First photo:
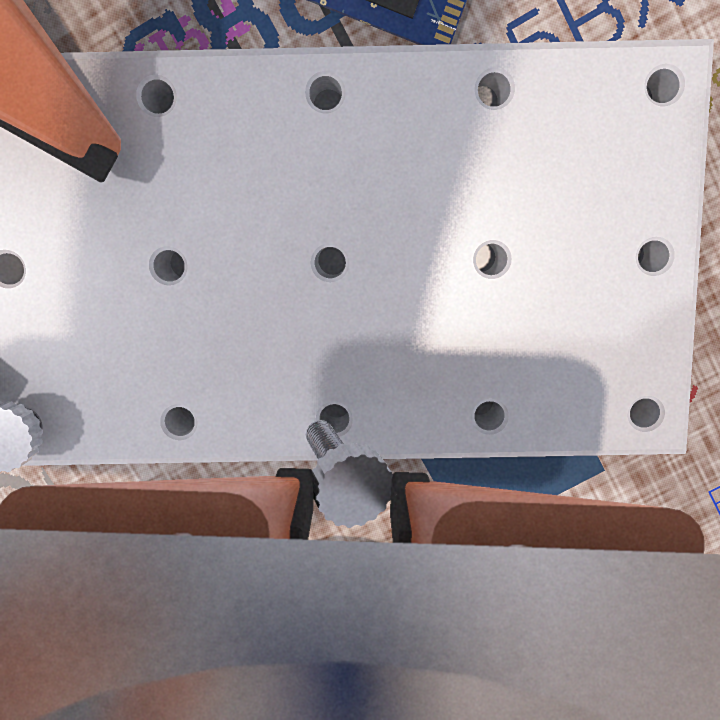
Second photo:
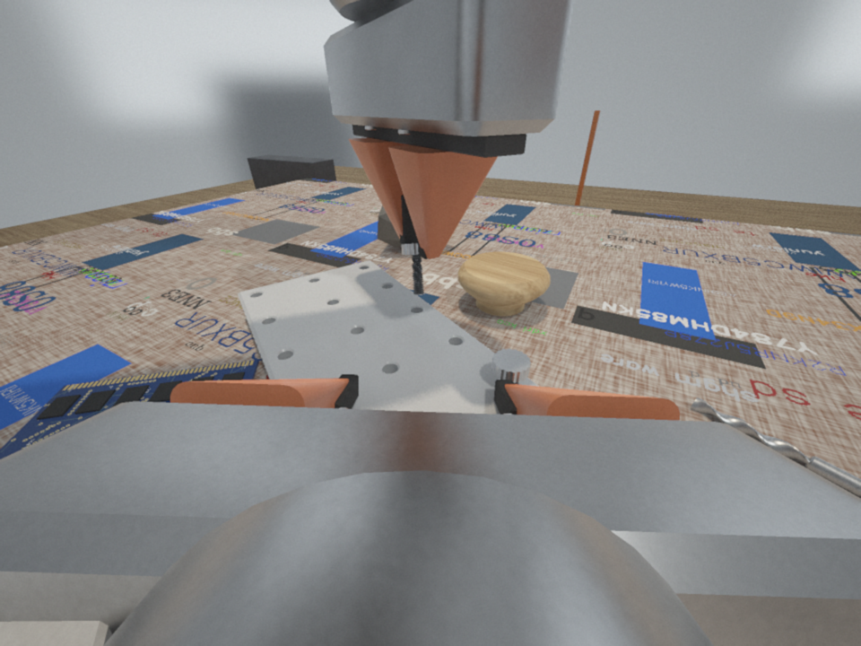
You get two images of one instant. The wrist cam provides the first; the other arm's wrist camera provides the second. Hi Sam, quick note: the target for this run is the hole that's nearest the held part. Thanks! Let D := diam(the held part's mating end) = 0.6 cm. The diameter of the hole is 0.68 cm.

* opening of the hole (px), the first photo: (334, 419)
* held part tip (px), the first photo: (318, 432)
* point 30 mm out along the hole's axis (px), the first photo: (327, 463)
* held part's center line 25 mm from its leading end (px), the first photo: (354, 489)
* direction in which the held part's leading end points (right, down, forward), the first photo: [-0.31, -0.31, 0.90]
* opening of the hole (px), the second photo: (416, 309)
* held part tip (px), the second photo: (419, 294)
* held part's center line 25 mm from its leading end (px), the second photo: (415, 245)
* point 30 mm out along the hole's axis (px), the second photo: (414, 257)
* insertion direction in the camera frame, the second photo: [0.01, 0.84, 0.54]
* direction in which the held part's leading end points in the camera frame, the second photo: [0.06, 0.97, 0.23]
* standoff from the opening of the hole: 10.4 mm
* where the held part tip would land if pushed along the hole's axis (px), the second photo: (419, 311)
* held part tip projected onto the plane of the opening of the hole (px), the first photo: (321, 419)
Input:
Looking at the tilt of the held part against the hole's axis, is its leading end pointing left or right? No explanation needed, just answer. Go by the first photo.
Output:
left
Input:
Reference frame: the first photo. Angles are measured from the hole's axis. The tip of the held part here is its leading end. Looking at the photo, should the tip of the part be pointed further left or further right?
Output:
It should be pointed further right.
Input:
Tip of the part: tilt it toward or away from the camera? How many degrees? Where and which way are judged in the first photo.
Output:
Away, 5°
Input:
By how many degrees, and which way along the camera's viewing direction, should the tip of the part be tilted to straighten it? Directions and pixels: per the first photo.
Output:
5° away from the camera
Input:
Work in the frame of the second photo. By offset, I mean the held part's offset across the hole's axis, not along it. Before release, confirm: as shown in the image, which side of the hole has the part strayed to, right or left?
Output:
Right
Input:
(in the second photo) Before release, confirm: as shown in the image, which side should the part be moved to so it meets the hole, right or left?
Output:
Left
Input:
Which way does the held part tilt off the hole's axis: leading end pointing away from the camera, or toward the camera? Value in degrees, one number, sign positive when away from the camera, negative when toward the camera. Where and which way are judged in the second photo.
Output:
-20
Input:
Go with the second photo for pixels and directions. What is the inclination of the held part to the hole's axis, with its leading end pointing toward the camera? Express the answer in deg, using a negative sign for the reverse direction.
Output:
20
